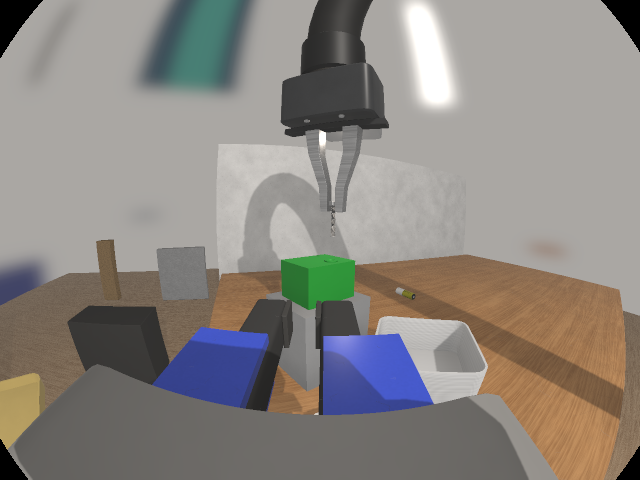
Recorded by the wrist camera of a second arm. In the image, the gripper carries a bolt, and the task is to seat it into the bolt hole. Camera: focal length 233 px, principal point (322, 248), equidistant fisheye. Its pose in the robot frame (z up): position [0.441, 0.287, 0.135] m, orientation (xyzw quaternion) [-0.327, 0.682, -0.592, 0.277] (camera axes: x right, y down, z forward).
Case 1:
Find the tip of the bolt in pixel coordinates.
(333, 236)
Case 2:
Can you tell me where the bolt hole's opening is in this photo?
(331, 259)
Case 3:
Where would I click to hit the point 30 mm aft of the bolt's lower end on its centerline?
(333, 205)
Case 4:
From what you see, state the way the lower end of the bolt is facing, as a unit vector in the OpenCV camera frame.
[-0.01, 0.99, 0.14]
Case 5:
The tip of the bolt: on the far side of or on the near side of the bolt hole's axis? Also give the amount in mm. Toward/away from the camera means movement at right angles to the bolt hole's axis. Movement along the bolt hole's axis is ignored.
Can't tell exactly from this view: somewhere between 14 mm to the near side and 8 mm to the far side. A closer look or another angle would help.
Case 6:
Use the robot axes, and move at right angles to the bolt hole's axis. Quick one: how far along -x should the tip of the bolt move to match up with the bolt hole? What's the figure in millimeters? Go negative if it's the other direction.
-6
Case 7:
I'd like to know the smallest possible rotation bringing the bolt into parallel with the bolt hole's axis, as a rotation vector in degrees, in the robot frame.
[0, 0, 0]
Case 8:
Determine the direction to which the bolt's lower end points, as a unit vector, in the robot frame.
[0.00, 0.00, -1.00]
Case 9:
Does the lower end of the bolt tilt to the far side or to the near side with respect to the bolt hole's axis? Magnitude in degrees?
Can't tell exactly from this view: probably between 20 deg to the near side and 16 deg to the far side. I'd look again from closer, or from another side.
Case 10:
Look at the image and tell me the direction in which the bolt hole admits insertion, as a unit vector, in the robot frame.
[0.00, 0.00, -1.00]
